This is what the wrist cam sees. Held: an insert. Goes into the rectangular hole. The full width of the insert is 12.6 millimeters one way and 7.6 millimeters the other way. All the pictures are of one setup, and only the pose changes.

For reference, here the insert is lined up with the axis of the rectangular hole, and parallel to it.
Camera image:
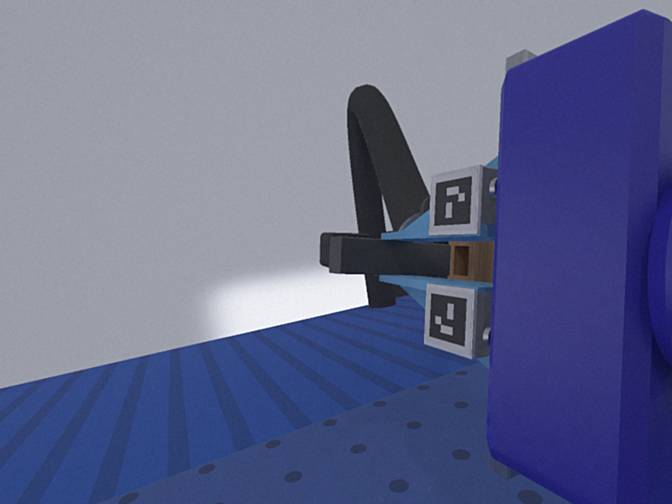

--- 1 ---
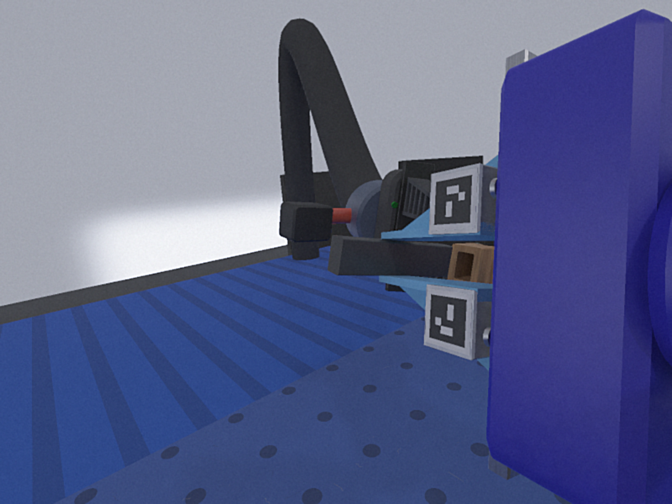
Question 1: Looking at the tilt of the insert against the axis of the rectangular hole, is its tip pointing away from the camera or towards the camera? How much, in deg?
Towards, 14.8 degrees
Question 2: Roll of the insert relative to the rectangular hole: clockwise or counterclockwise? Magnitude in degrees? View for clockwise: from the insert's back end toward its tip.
Clockwise, 1.5 degrees
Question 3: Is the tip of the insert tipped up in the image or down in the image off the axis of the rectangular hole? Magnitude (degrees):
Down, 6.5 degrees
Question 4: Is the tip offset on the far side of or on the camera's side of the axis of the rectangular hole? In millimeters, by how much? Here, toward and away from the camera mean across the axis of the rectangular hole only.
Camera's side, 1.2 mm
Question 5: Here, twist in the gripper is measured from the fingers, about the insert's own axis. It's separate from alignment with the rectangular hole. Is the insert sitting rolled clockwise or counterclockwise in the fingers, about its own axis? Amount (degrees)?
Clockwise, 10.2 degrees
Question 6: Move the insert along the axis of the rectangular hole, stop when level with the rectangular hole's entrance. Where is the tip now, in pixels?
(465, 257)

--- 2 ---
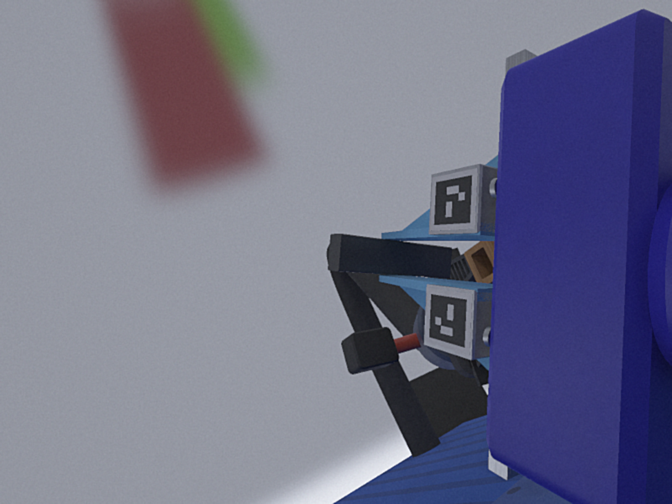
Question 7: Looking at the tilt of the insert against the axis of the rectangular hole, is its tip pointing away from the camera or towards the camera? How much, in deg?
Towards, 1.3 degrees
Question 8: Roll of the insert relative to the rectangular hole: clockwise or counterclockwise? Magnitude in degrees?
Clockwise, 31.8 degrees
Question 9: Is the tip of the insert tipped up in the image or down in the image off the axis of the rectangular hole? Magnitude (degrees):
Down, 2.2 degrees
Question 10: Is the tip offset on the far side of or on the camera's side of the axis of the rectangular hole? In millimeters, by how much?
Camera's side, 2.0 mm
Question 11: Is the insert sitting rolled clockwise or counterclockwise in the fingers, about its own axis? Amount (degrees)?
0.0 degrees
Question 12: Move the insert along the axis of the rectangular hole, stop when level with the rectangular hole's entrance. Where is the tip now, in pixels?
(486, 264)

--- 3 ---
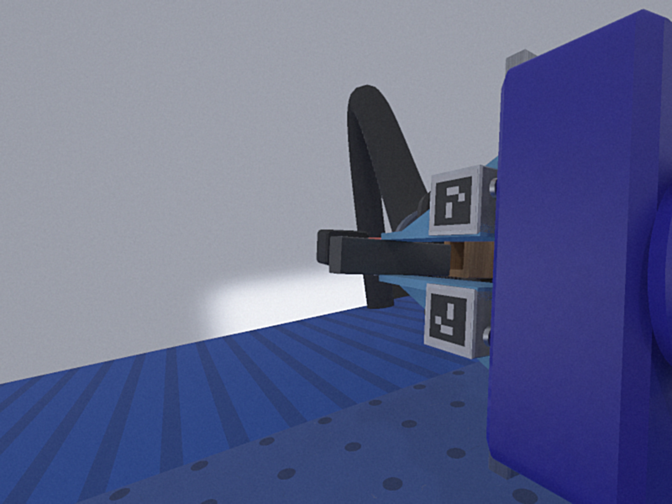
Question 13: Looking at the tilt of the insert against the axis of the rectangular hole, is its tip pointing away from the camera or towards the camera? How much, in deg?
0.0 degrees
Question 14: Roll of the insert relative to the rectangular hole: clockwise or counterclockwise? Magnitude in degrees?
0.0 degrees
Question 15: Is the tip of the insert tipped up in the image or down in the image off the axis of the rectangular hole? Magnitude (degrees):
Up, 0.7 degrees
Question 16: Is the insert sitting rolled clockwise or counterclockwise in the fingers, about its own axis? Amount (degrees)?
0.0 degrees
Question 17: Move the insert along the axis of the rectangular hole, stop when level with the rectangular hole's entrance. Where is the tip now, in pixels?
(456, 260)

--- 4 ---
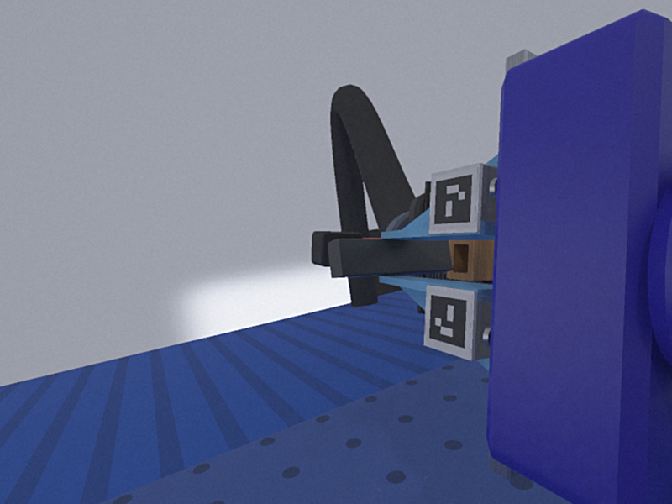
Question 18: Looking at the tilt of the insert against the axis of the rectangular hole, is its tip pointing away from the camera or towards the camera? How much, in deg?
Towards, 3.9 degrees
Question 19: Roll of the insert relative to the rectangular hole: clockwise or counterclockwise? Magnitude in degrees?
Counterclockwise, 11.8 degrees
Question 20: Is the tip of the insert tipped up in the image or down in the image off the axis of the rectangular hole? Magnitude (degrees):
Up, 3.0 degrees
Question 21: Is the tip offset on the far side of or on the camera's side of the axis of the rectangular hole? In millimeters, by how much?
Camera's side, 4.0 mm
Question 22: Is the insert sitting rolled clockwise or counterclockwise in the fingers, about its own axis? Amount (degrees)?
Counterclockwise, 11.7 degrees
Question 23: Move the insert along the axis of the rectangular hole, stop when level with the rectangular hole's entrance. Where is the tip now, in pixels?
(468, 258)

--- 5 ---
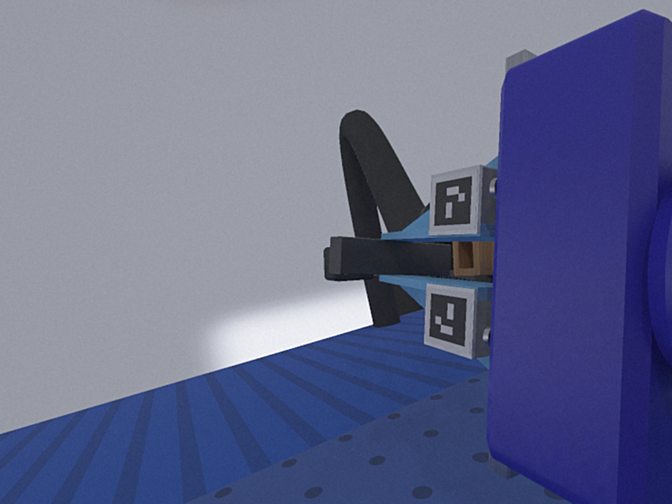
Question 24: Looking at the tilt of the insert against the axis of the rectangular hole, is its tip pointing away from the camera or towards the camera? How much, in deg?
Towards, 0.1 degrees
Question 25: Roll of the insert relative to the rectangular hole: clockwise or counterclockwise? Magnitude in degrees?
Clockwise, 5.5 degrees
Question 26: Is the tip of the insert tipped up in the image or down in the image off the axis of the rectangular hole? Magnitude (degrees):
Down, 0.9 degrees
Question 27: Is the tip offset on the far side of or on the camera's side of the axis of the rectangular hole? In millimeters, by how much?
Camera's side, 2.6 mm
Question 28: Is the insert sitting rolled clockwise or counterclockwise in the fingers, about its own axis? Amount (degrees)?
0.0 degrees
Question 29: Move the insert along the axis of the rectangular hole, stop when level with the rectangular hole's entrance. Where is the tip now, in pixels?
(470, 260)

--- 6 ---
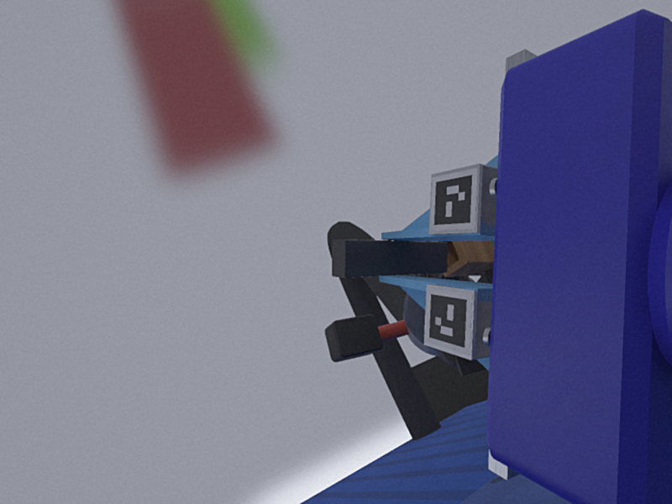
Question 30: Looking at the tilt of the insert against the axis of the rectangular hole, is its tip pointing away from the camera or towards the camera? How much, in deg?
Away, 6.0 degrees
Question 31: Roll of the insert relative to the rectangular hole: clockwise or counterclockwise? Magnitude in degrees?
Clockwise, 29.8 degrees
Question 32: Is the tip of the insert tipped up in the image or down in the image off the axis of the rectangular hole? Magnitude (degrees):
Up, 0.7 degrees
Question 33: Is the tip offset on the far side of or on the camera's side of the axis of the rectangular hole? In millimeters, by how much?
Camera's side, 0.9 mm
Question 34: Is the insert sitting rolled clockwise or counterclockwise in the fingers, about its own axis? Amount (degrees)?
Counterclockwise, 0.2 degrees
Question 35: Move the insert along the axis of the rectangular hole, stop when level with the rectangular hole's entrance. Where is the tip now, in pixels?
(449, 257)
